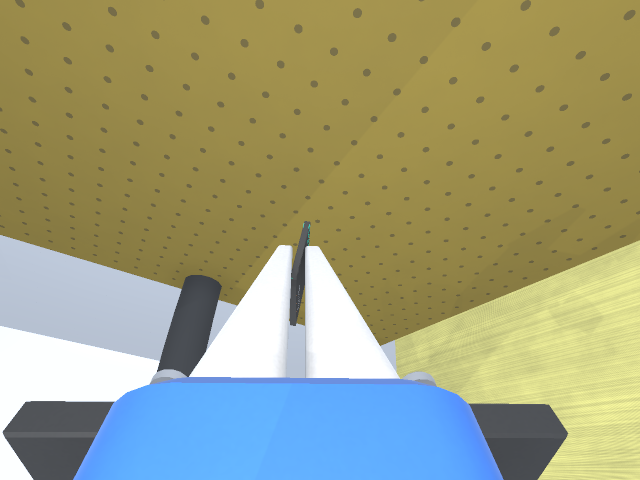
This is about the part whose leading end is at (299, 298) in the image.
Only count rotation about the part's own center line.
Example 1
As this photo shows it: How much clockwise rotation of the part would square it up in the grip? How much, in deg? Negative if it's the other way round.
-10
